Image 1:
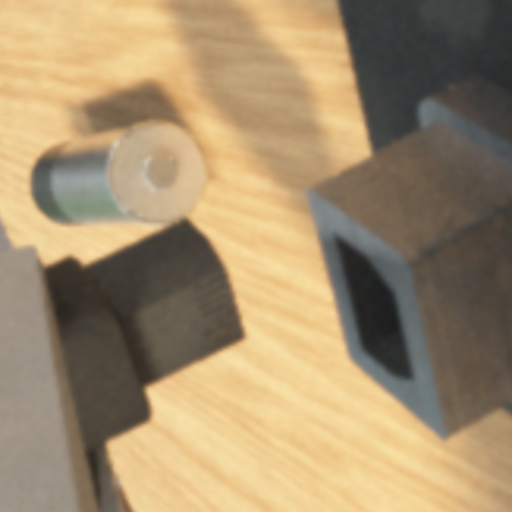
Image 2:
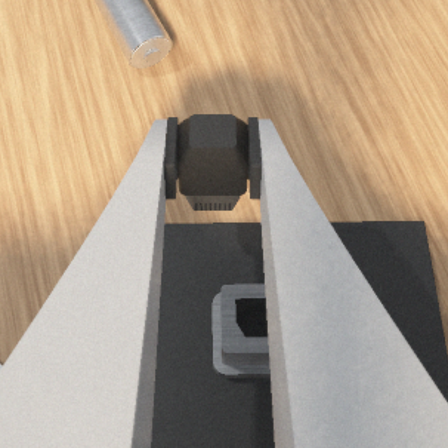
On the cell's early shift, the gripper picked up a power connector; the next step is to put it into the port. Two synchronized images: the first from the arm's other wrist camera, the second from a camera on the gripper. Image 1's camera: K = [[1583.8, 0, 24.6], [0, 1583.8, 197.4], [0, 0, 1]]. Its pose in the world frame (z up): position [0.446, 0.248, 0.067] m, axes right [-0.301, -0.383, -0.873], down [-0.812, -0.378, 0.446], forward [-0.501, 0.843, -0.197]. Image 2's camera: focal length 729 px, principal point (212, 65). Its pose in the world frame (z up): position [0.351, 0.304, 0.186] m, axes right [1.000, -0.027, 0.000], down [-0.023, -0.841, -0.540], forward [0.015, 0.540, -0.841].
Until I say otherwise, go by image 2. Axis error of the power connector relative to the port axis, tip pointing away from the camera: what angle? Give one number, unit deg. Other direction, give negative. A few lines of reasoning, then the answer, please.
If it were straight, the power connector would be seen about 23° from end-on
It's seen about 27° from end-on
Its back end leans 27 - 23 = 4° farther from the camera, so its tip points closer to the camera
Answer: -4
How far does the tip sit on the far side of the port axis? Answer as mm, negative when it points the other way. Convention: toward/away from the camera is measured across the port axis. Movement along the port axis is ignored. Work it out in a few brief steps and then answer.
Image 2: tip at (213, 195), port at (265, 317)
Image 1: tip at (220, 284), port at (375, 314)
Let g be the gap along the axis, d the offset away from image 2's camera, and s the offset to the right in image 2
s ≈ -14.6 mm
In image 2 it looks 23.3 mm out along the axis: 0.25 g + 0.95 d + 0.17 s = 23.3
In image 1 it looks 11.8 mm out along the axis: 0.94 g + 0.23 d - 0.26 s = 11.8
Solving: g = 2.0 mm, d = 26.6 mm
Answer: 26.6
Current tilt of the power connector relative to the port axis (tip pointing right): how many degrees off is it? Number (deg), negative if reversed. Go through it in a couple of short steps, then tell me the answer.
Tip at (213, 195)
20 mm back along its center line: (212, 153)
If it were straight, that would be at (213, 159)
The difference has a component of 0.8 px left
At about 4.6 px/mm, that's 0.8 / 4.6 = 0.2 mm
Its back end leans asin(0.2 / 20) = 1° that way, so its tip points right
Answer: 1
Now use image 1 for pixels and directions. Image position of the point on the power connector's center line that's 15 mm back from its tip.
(87, 348)
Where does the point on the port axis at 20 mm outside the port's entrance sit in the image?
(169, 428)
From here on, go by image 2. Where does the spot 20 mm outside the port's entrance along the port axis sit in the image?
(271, 292)
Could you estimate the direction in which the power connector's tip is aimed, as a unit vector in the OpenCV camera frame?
[0.00, 0.60, 0.80]
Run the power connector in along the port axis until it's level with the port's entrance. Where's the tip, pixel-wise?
(213, 198)
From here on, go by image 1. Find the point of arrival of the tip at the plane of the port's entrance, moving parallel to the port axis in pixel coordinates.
(237, 275)
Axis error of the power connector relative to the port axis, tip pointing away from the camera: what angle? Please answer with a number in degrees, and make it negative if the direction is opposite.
-3
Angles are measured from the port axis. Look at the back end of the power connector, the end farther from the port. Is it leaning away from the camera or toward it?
Away
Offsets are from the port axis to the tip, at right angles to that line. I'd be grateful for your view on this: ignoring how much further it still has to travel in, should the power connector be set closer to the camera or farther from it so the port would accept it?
closer
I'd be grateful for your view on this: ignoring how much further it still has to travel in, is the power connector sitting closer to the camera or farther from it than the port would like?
farther
